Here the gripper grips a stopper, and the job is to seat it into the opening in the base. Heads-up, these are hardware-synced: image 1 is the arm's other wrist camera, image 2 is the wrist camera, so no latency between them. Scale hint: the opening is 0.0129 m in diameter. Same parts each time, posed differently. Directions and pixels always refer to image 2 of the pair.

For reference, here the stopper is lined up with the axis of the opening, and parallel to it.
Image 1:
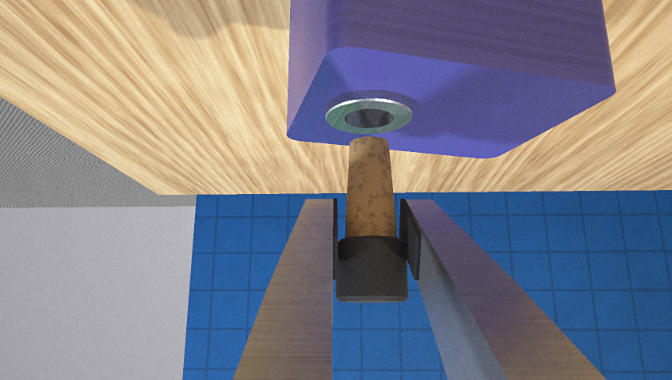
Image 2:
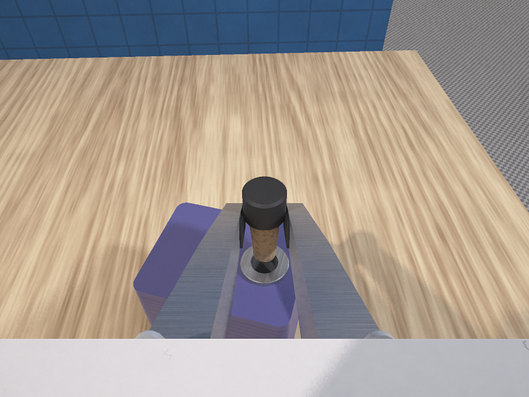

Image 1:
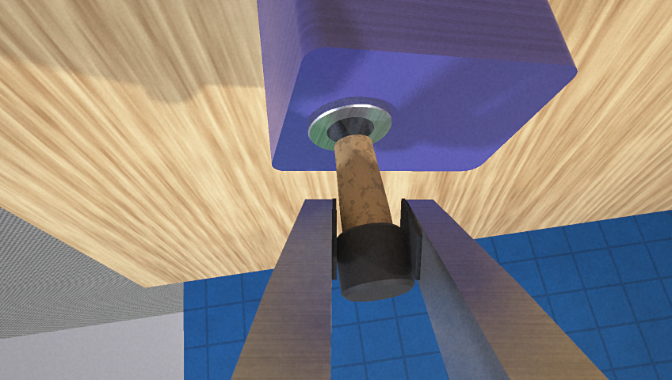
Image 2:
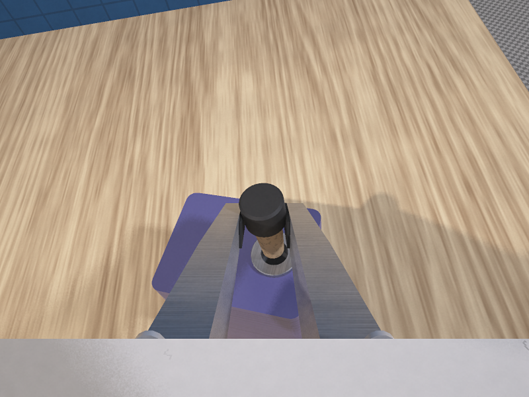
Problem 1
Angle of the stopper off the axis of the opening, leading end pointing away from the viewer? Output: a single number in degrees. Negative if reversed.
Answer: 0
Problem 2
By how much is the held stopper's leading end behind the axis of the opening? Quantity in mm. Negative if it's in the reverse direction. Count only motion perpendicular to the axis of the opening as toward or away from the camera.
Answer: -0.2
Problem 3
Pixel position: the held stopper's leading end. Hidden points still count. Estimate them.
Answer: [273, 248]

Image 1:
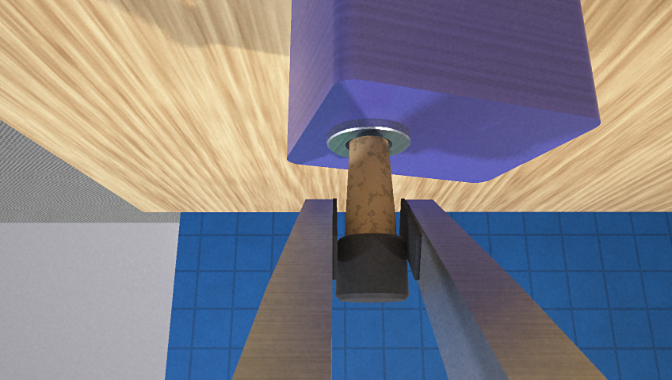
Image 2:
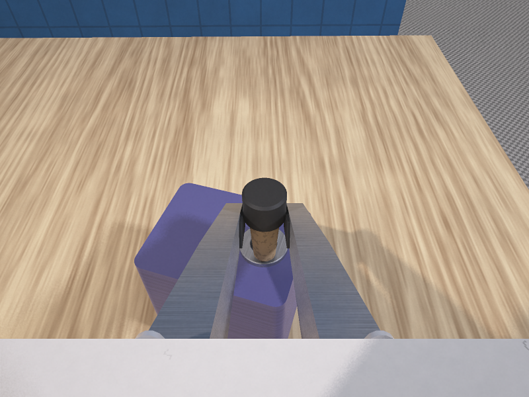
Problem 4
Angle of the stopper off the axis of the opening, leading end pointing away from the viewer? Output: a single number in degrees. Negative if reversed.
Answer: 0
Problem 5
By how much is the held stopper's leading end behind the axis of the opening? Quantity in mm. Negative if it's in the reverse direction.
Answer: -6.5
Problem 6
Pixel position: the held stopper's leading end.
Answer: [264, 252]

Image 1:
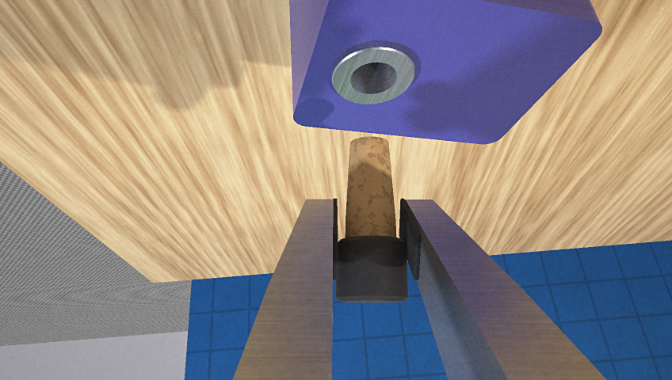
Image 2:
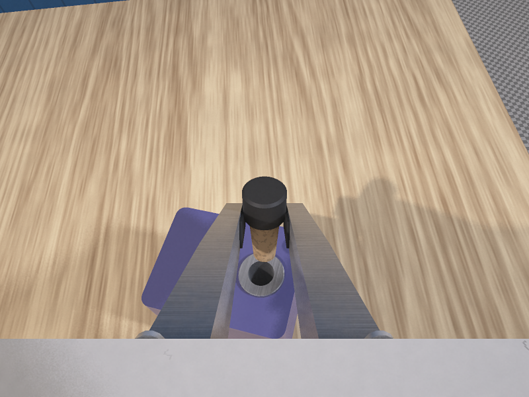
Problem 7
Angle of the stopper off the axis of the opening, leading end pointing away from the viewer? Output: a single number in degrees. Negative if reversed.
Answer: -13
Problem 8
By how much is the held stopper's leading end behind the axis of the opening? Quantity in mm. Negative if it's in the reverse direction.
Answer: 1.8
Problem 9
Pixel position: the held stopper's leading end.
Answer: [264, 252]

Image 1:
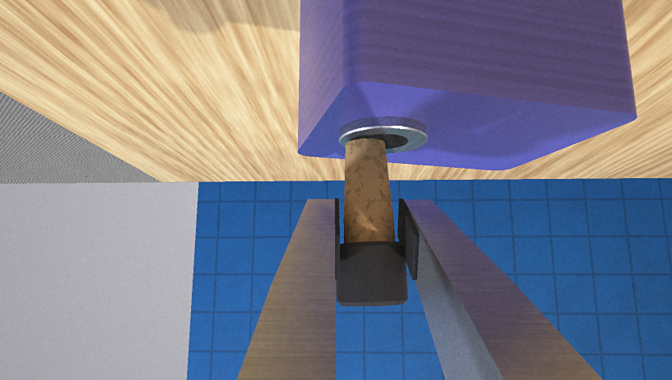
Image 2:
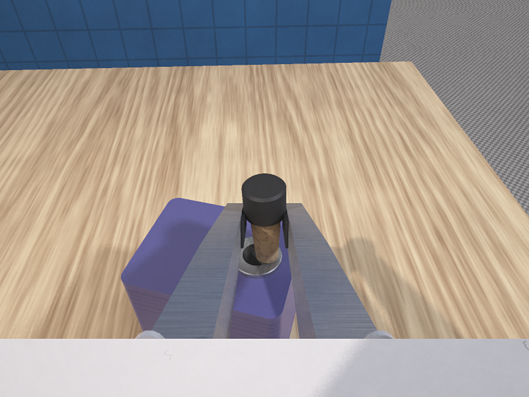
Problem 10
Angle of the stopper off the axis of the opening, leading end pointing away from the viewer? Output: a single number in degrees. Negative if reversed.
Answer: -2
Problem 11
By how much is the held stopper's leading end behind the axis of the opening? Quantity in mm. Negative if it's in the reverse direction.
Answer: -1.0
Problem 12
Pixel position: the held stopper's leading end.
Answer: [267, 254]

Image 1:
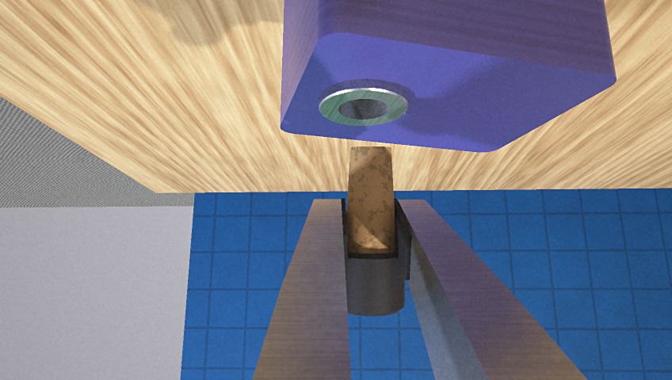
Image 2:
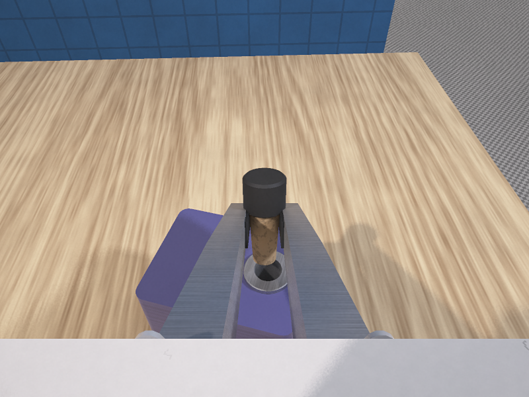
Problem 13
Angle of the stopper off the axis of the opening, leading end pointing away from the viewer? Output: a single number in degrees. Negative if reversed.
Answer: -17
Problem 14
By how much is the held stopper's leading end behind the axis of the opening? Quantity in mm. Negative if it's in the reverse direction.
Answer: -1.5
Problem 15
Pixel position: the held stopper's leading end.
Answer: [264, 258]
